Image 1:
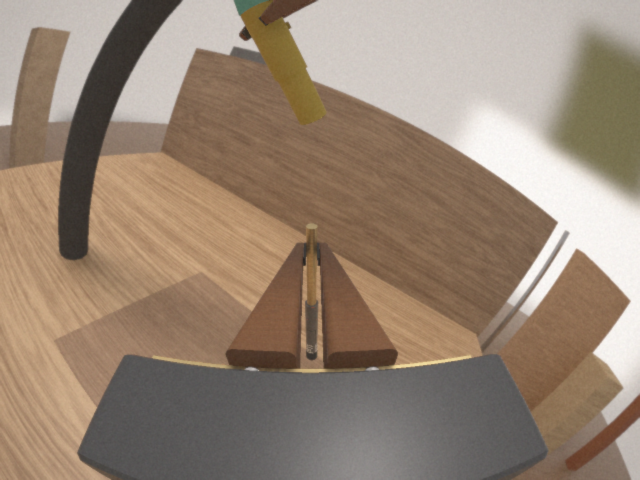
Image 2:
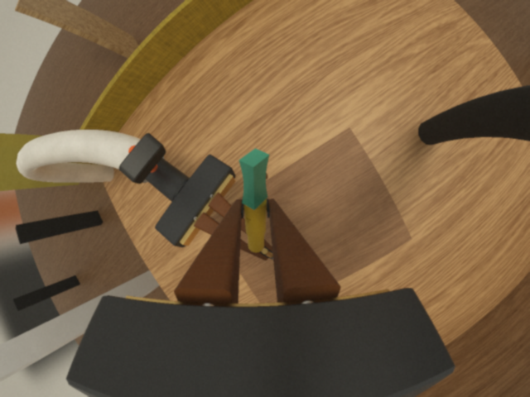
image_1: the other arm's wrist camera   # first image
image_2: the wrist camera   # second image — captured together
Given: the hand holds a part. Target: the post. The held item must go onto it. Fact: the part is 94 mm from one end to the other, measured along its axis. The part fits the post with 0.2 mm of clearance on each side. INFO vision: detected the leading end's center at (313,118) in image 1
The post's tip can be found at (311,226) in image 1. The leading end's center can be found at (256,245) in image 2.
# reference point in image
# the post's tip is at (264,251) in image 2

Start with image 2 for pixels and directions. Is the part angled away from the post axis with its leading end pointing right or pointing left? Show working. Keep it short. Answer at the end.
Leading end at (256,245)
50 mm back along its center line: (255,208)
If it were straight, that would be at (242,236)
The difference has a component of 11.0 px right
At about 1.44 px/mm, that's 11.0 / 1.44 = 7.6 mm
Its tail end leans asin(7.6 / 50) = 9° that way, so its leading end points left
So: Left

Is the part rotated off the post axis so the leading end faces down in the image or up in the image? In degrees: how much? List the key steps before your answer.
Leading end at (256,245)
50 mm back along its center line: (255,208)
If it were straight, that would be at (242,236)
The difference has a component of 29.2 px up in the image
At about 1.43 px/mm, that's 29.2 / 1.43 = 20.4 mm
Its tail end leans asin(20.4 / 50) = 24° that way, so its leading end points down in the image
So: 24° down
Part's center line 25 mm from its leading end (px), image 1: (290,71)
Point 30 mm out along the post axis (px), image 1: (312,174)
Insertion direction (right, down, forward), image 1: [-0.02, 0.84, 0.54]
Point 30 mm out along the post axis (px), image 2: (260,248)
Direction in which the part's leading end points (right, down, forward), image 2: [-0.02, 0.68, 0.73]
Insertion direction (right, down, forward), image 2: [0.15, 0.32, 0.93]
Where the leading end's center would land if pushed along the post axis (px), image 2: (265,252)
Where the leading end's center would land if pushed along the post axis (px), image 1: (312,224)
